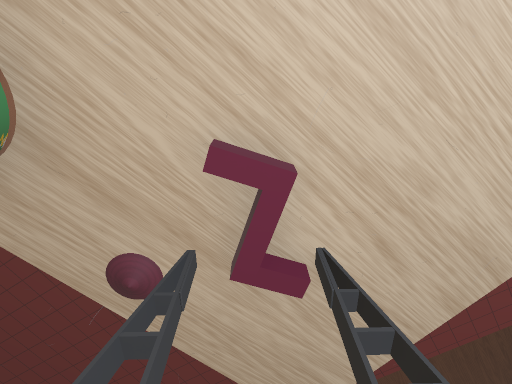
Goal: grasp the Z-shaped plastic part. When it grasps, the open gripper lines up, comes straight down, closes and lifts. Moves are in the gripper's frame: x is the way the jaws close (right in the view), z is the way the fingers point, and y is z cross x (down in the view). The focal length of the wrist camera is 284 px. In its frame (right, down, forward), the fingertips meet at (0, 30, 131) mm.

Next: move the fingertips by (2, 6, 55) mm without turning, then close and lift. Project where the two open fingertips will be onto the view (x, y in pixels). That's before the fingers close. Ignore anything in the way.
(215, 217) and (300, 215)

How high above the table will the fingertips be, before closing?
5 mm

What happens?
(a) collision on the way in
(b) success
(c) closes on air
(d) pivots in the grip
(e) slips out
b

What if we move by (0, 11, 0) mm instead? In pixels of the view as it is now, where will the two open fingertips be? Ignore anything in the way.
(198, 277) and (314, 274)

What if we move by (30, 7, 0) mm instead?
(261, 269) and (378, 267)
